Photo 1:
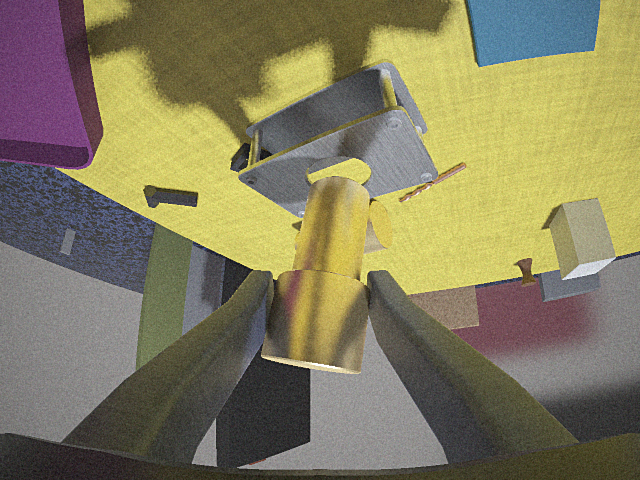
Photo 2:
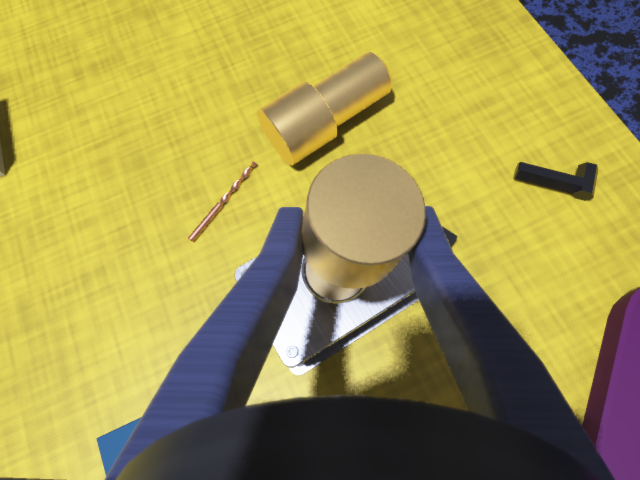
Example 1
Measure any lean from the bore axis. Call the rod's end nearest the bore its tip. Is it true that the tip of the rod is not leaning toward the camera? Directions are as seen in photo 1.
Yes
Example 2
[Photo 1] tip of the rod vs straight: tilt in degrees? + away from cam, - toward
+3°
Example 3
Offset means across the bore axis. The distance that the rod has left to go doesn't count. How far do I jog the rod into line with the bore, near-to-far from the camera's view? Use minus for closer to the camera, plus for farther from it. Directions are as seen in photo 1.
+4.0 mm
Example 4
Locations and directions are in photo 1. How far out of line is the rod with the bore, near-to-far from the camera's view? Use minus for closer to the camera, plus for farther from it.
-4.0 mm
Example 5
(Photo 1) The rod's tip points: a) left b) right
b
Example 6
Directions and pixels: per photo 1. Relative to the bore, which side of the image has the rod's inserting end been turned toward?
Right
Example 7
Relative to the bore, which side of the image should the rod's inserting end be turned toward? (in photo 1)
Left
